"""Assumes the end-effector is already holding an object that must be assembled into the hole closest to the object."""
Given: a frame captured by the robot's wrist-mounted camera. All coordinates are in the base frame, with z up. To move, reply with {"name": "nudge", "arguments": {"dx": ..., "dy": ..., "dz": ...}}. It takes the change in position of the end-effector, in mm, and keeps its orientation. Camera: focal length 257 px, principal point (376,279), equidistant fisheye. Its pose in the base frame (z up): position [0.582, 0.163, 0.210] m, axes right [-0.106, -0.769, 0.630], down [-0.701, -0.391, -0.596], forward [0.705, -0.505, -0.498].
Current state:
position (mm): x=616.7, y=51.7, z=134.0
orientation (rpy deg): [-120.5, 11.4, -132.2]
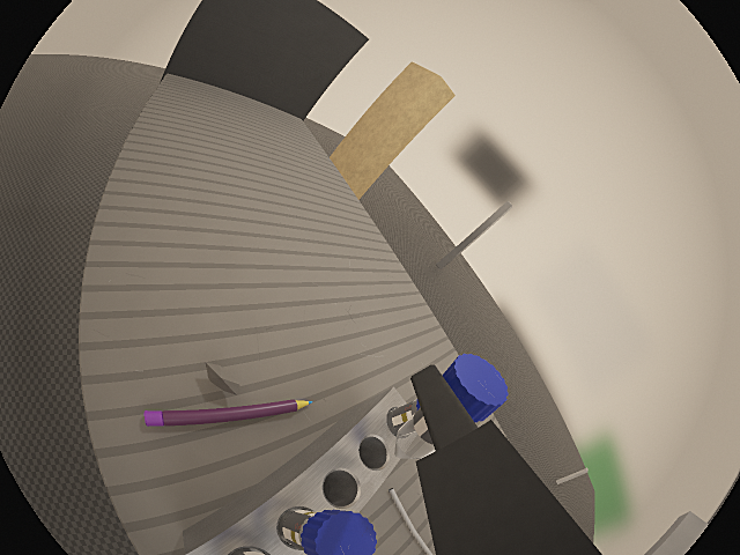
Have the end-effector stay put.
{"name": "nudge", "arguments": {"dx": 0.0, "dy": 0.0, "dz": 0.0}}
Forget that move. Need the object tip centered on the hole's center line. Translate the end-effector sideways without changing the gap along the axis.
{"name": "nudge", "arguments": {"dx": 5.4, "dy": -1.0, "dz": 0.0}}
